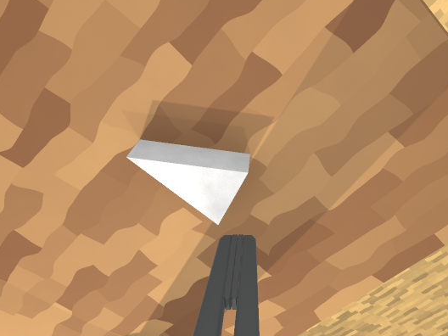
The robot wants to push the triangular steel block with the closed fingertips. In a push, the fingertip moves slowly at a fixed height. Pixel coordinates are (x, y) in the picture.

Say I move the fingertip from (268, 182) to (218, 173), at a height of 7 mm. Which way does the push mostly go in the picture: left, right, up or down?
left

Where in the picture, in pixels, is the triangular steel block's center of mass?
(202, 176)

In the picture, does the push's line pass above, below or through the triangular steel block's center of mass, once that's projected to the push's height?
Through it

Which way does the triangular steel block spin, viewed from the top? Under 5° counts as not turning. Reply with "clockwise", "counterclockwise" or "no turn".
no turn
